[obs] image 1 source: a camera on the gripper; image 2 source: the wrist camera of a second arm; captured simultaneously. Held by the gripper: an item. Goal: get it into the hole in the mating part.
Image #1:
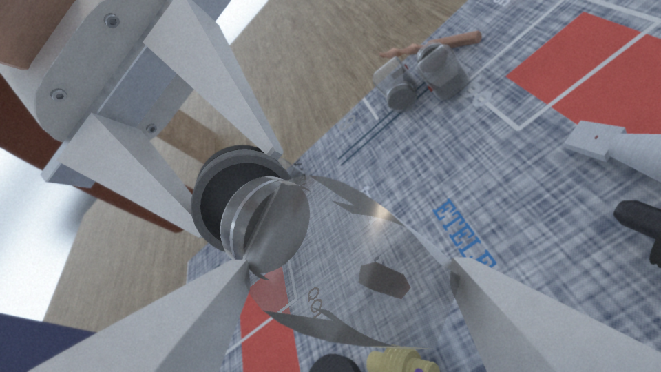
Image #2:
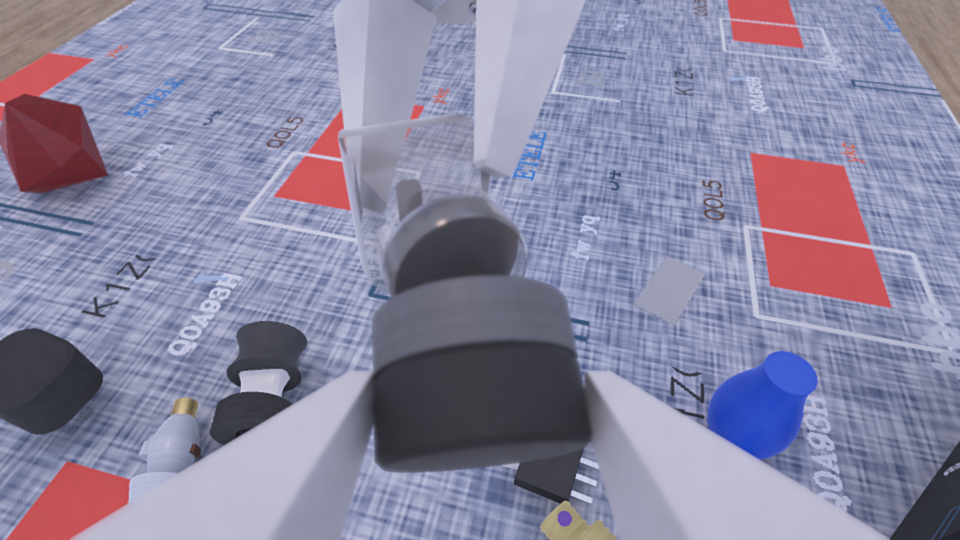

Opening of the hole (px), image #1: [247, 206]
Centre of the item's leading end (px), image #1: [259, 219]
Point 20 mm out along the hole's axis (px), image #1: [251, 227]
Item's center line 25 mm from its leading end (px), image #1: [318, 249]
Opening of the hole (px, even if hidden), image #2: [470, 315]
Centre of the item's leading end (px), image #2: [463, 278]
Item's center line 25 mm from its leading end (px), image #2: [426, 215]
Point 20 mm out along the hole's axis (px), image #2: [460, 218]
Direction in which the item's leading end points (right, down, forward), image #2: [0.35, 0.55, -0.75]
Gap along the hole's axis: 9 mm
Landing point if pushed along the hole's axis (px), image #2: [468, 322]
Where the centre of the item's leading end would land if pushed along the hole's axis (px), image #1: [256, 211]
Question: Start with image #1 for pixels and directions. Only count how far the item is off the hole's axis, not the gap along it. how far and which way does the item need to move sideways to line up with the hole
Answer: 3 mm left
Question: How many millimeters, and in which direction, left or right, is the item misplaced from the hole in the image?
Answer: 3 mm, right
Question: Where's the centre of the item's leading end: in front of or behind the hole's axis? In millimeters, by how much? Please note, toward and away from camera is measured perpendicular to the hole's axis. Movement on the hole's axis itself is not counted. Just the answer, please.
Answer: 2 mm behind
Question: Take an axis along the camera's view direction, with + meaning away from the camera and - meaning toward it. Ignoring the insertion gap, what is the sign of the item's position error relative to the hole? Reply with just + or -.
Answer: +
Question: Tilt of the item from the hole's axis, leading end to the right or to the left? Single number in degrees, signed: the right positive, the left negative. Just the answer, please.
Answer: -29
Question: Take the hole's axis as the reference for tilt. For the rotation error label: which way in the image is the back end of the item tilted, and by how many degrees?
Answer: Right, 29°
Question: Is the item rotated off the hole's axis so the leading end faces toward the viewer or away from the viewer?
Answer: Toward
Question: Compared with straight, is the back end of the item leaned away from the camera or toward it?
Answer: Away from the camera
